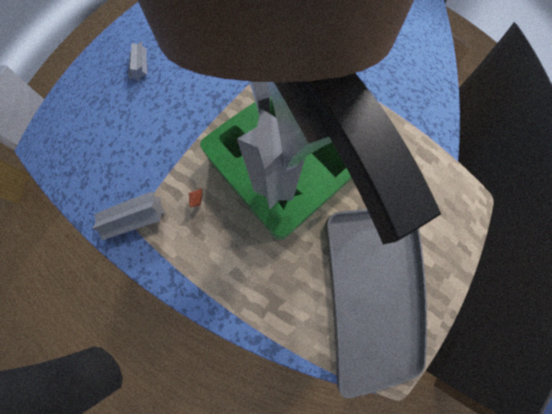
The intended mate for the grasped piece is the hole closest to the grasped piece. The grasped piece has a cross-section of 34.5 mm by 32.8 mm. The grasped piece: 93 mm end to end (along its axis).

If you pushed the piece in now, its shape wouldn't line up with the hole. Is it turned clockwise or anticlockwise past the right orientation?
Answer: It's turned clockwise past it.
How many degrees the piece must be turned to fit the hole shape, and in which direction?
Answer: 19° counterclockwise
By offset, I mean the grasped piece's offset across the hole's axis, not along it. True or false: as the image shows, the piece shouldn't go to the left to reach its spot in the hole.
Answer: True
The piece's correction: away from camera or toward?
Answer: Away from the camera.
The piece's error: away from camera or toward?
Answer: Toward the camera.
